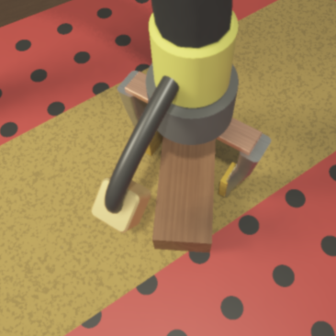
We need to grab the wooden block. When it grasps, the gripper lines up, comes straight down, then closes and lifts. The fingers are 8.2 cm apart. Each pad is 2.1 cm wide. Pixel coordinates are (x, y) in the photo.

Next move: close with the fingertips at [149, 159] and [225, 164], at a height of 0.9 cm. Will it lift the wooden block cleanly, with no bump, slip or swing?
Yes.
